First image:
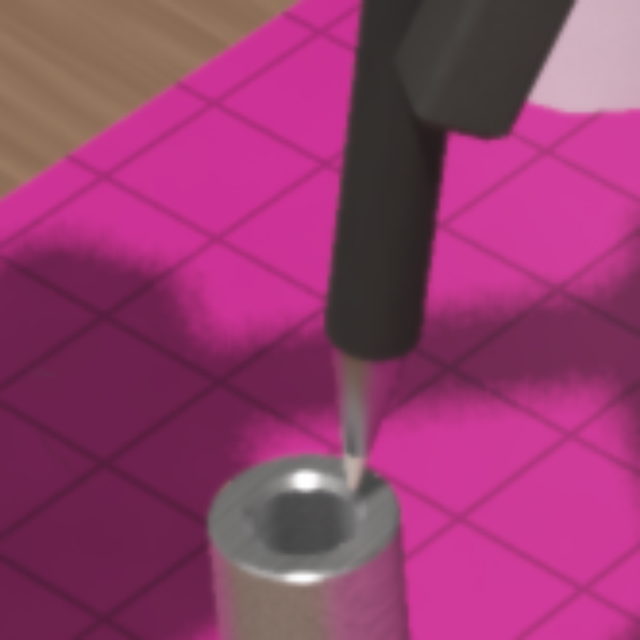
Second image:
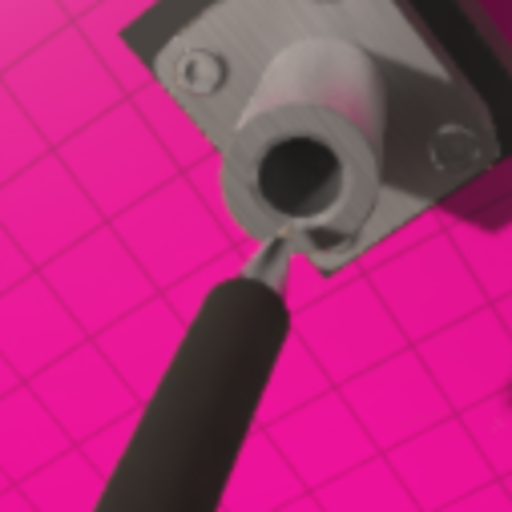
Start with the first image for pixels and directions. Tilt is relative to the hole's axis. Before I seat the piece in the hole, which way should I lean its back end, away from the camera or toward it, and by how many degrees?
Away from the camera, by 6 degrees.
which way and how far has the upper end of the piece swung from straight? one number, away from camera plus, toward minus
-6°
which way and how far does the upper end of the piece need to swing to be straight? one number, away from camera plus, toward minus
+6°
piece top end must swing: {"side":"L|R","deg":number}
{"side":"L","deg":8}
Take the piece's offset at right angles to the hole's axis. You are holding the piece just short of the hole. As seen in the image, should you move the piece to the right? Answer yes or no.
No
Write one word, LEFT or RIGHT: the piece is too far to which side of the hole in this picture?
RIGHT
